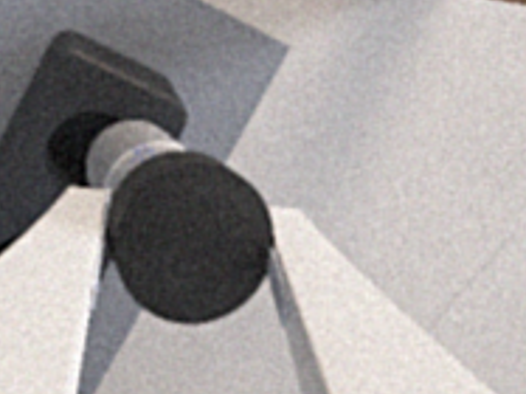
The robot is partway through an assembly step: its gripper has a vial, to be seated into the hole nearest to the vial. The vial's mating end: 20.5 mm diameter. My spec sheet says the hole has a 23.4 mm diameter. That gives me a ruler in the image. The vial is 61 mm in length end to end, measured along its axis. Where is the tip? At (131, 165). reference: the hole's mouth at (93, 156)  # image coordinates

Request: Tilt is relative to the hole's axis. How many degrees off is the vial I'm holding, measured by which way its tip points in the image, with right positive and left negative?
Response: -5.5°
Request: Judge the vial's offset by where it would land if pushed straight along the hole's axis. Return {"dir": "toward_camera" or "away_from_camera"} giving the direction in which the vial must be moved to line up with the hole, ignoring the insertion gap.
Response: {"dir": "away_from_camera"}
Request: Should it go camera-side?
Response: No.
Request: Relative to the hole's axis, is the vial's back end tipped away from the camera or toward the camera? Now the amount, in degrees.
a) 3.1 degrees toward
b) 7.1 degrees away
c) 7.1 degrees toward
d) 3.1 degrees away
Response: c
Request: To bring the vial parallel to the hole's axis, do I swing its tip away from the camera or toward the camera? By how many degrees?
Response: Toward, 7.1 degrees
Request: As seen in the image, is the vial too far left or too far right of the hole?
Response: Too far right
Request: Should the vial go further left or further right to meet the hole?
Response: left
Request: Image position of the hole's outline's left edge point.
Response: (46, 165)
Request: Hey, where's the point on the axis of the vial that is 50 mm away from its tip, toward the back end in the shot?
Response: (180, 225)
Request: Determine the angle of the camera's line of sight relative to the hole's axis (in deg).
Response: 18.8 degrees
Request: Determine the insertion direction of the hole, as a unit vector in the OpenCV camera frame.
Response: [-0.10, -0.22, 0.97]
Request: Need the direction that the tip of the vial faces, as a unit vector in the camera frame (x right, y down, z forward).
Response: [-0.17, -0.09, 0.98]
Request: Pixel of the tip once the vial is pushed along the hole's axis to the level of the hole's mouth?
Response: (125, 140)
